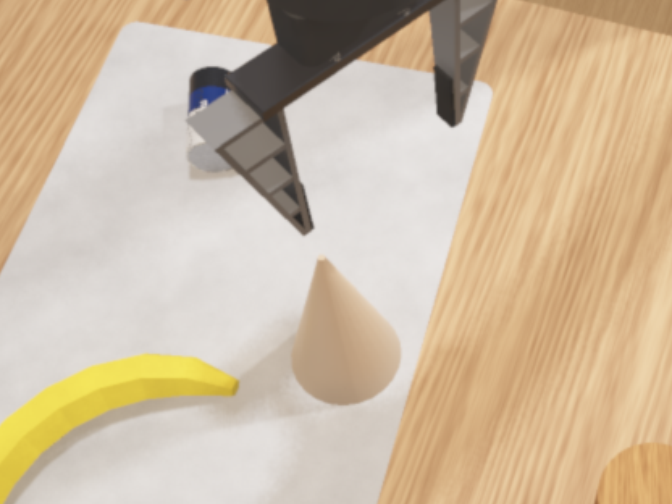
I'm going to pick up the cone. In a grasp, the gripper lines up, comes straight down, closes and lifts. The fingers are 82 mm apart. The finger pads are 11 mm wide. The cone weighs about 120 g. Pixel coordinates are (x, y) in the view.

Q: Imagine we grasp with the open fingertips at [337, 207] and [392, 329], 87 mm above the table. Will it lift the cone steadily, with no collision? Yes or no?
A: No
